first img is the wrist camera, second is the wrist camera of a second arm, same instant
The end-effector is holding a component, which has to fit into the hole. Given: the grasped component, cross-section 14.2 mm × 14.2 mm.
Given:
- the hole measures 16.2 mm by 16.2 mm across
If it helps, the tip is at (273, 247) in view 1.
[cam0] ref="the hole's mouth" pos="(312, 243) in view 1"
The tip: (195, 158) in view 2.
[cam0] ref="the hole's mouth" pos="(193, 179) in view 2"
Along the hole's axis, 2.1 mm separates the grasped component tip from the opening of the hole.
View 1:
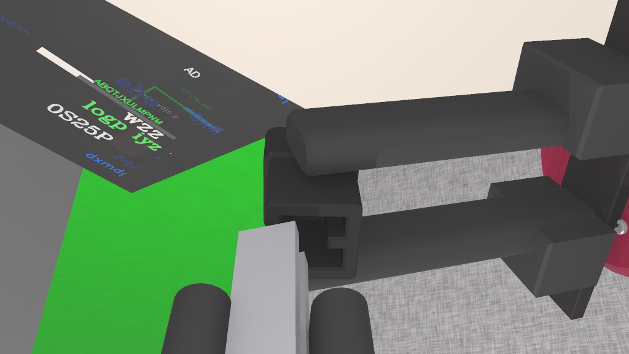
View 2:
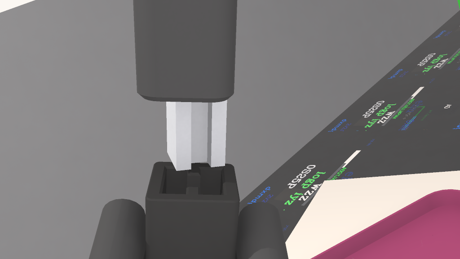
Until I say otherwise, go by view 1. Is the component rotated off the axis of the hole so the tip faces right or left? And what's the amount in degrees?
right, 0.1°
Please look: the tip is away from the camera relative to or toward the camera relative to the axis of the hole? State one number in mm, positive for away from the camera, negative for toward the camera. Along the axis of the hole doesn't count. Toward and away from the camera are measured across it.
-0.4
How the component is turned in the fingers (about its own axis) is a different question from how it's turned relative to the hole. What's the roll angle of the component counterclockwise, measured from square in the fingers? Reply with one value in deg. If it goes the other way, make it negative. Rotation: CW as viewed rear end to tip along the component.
16.2
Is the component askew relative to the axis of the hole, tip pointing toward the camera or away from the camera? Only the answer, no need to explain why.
toward
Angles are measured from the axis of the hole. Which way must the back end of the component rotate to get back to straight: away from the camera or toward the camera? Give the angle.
Toward the camera, 1.7°
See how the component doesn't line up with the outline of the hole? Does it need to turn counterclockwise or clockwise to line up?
clockwise
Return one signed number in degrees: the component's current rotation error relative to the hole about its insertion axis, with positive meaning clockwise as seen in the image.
-14.5
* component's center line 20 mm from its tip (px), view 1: (271, 305)
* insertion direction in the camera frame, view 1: [-0.04, -0.52, 0.85]
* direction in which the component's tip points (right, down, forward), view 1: [-0.03, -0.55, 0.83]
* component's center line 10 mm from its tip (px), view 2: (195, 127)
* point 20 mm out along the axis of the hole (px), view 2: (196, 110)
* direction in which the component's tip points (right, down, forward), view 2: [-0.03, 0.94, 0.33]
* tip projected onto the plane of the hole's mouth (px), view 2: (194, 165)
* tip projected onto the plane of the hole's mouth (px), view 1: (274, 242)
